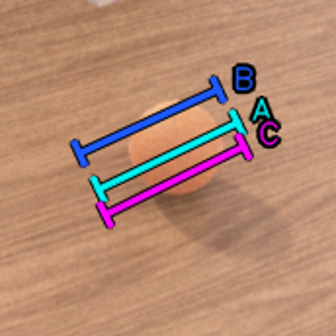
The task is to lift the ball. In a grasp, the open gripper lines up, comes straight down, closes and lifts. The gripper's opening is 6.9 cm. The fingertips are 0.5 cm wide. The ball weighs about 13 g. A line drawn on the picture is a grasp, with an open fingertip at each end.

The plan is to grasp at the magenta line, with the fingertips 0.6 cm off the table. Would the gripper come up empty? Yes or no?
No
